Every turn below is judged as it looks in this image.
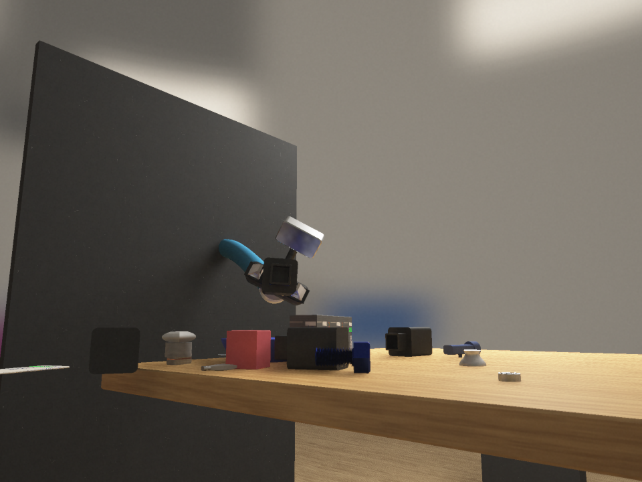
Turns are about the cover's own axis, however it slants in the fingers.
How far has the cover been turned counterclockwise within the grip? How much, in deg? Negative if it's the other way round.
22

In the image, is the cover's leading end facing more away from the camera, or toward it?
toward
